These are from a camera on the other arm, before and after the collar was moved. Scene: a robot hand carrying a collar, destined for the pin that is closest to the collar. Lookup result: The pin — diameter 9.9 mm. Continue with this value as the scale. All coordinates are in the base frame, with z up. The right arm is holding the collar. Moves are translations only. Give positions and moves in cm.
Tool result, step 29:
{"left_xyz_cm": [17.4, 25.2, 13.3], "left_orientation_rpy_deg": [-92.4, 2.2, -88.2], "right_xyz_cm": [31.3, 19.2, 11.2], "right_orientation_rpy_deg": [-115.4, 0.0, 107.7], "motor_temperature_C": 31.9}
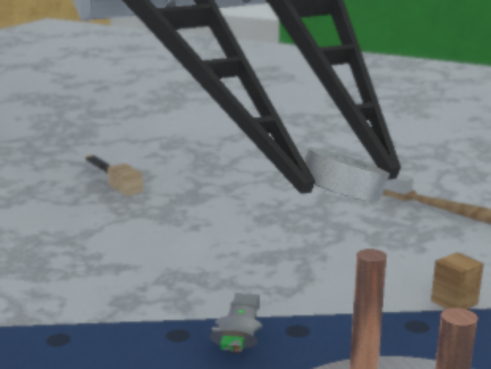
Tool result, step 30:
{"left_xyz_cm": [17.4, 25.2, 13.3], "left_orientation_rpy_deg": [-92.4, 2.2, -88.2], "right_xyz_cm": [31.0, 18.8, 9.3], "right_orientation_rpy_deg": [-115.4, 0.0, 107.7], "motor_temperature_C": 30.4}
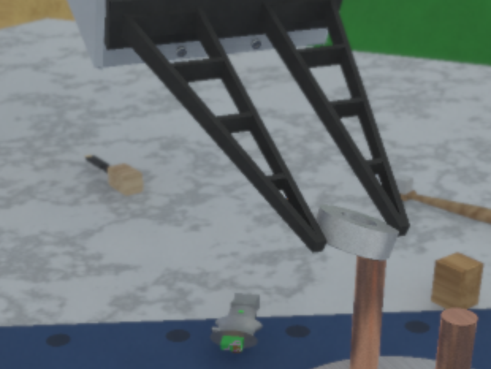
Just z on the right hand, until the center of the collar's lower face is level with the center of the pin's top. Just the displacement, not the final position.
[0.0, 0.0, -0.5]

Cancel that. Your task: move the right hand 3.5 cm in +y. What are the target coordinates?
[31.0, 22.3, 9.3]
